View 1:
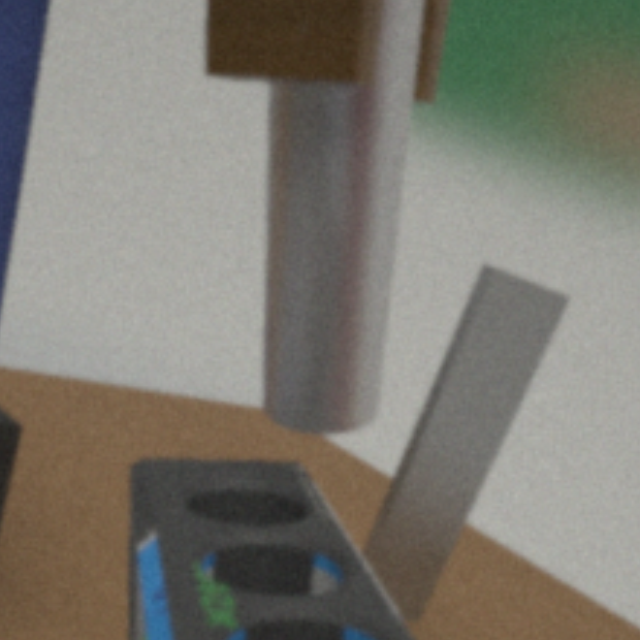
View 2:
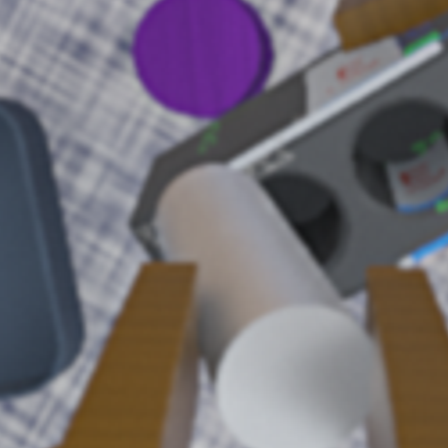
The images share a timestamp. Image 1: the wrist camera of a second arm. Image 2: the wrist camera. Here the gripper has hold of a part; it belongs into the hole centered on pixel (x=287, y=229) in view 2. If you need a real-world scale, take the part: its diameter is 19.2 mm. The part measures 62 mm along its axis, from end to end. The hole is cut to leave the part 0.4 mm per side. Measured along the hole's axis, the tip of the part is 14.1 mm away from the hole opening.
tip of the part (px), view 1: (320, 406)
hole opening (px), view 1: (247, 501)
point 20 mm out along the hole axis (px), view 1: (256, 377)
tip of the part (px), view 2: (213, 220)
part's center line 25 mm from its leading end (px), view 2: (240, 272)
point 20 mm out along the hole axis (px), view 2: (286, 272)
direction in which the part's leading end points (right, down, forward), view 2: [-0.20, -0.27, 0.94]
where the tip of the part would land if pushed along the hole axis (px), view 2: (218, 193)
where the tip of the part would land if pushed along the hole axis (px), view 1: (311, 488)
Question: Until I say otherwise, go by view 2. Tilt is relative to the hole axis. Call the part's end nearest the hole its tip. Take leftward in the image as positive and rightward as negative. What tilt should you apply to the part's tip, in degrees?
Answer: -13°
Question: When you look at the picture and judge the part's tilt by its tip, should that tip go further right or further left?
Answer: The tip should go further right.
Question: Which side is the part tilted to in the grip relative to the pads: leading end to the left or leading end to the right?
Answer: left
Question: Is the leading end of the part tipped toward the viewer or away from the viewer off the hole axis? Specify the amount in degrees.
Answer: 3 degrees away
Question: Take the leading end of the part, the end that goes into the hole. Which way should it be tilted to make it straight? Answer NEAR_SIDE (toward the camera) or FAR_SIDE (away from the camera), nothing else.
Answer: NEAR_SIDE
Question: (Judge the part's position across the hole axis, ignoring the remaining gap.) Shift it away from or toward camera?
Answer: Away
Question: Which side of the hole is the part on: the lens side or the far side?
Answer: the lens side
